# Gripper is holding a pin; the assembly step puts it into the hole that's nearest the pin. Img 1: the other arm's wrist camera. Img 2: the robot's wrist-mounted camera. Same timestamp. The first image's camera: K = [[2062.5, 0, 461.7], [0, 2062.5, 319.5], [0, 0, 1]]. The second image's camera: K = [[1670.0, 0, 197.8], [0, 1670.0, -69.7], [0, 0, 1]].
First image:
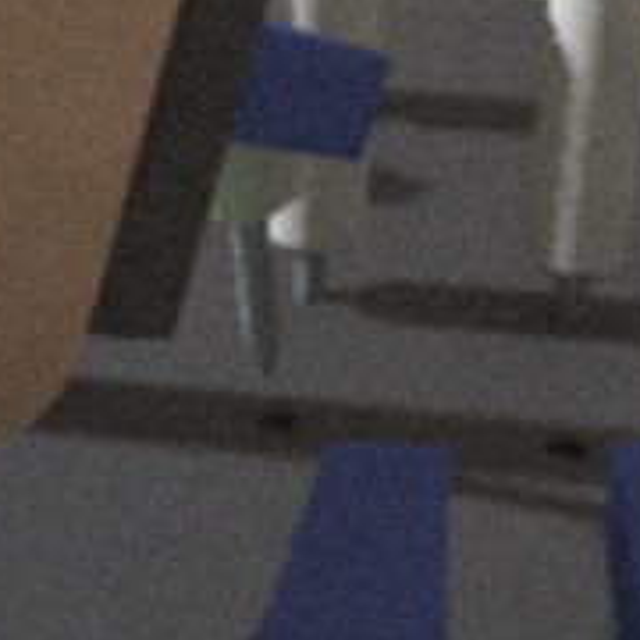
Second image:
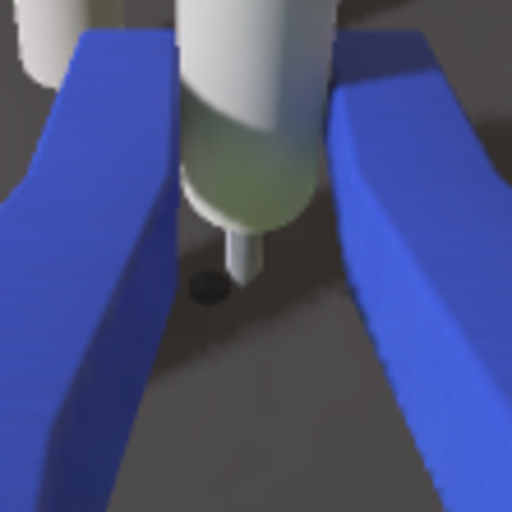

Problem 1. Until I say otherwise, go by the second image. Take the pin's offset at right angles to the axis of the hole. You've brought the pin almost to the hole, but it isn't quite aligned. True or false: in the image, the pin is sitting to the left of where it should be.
False
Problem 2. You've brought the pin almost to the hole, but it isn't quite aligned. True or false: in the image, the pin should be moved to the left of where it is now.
True
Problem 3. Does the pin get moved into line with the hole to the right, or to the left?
left
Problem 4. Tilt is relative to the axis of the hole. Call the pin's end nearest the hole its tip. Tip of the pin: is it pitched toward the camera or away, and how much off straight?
Away, 13°
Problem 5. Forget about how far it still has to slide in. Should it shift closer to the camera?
No
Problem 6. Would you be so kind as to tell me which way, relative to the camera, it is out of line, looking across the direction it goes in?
Toward the camera
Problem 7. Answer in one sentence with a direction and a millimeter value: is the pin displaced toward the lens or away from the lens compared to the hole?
It is displaced 6.6 mm toward the lens.
